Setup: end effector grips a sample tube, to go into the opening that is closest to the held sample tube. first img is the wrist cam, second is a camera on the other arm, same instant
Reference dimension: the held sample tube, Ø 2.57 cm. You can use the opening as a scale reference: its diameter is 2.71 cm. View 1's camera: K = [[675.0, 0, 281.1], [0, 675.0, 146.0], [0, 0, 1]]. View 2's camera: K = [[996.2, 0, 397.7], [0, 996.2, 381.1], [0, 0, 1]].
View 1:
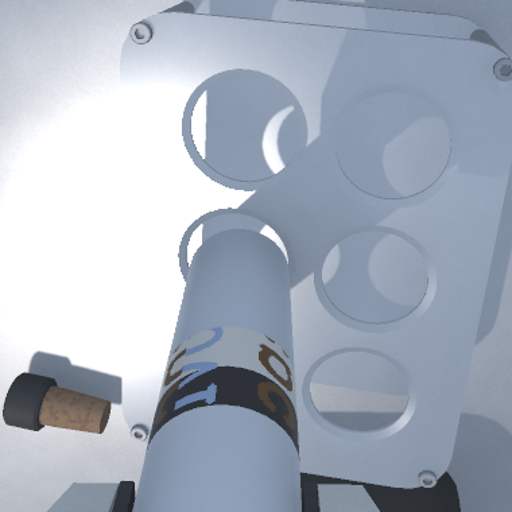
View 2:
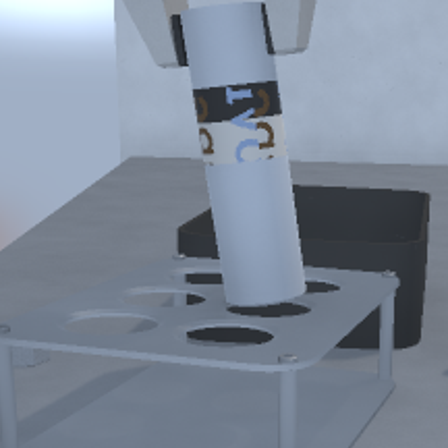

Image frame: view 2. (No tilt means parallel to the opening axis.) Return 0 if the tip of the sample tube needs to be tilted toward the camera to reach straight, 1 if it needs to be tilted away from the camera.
1
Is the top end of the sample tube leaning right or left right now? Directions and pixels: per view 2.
Left
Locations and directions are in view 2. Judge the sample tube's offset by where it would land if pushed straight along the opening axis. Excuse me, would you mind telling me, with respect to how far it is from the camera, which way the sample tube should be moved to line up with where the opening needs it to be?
Nearer the camera
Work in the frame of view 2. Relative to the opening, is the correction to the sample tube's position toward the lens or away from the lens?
Toward the lens
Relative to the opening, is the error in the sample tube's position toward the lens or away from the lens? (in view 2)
Away from the lens
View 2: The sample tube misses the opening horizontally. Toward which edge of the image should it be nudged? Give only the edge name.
right
